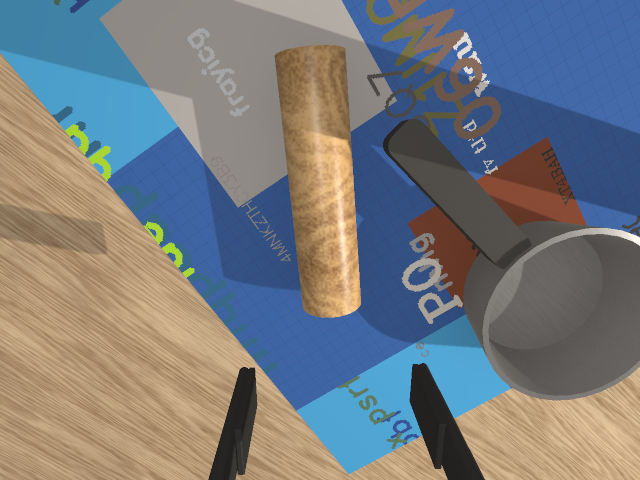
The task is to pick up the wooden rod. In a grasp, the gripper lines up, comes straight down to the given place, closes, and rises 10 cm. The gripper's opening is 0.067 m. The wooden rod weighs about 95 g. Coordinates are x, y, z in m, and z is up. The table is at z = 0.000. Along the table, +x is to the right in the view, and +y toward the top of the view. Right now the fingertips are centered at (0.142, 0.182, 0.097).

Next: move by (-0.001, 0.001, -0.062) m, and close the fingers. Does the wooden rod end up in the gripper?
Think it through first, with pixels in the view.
Open fingertips: (269, 315) and (382, 313)
Their height above the table: 0.035 m
Way in: clear.
The fingers overlap it by 0.002 m from their tips.
They meet a corner or a slope.
That's too steep for friction to hold.
Answer: No.

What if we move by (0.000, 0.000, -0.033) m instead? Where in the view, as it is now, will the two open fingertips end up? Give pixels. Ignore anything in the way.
(264, 344) and (393, 341)
